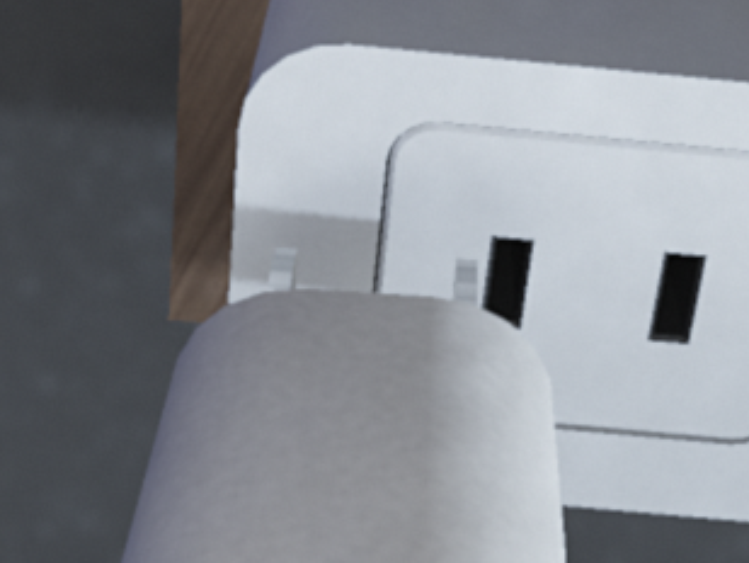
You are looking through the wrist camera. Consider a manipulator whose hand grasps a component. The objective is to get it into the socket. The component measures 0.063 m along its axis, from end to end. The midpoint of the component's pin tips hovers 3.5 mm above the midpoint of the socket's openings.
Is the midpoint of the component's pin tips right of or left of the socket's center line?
left

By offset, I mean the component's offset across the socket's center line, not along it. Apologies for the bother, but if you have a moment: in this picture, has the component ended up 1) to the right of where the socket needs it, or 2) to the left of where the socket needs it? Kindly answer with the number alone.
2

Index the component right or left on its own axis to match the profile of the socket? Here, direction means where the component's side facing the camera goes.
right

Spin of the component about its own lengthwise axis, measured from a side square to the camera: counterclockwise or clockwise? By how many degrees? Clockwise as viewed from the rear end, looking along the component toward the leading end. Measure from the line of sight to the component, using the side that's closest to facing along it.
2° counterclockwise

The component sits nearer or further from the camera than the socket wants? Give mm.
Nearer, 3.2 mm.

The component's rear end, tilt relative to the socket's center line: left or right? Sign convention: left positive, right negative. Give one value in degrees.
0

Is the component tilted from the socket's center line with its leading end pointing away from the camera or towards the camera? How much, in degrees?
2° away

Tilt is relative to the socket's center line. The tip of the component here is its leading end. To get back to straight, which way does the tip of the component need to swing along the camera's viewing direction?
Toward the camera

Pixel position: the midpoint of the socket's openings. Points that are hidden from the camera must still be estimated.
(591, 291)

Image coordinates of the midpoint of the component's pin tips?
(374, 288)

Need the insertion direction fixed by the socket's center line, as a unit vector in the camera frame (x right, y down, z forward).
[0.01, -0.41, 0.91]

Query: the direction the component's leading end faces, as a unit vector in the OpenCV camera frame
[0.02, -0.38, 0.92]

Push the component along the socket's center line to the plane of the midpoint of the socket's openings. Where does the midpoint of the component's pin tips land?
(376, 261)
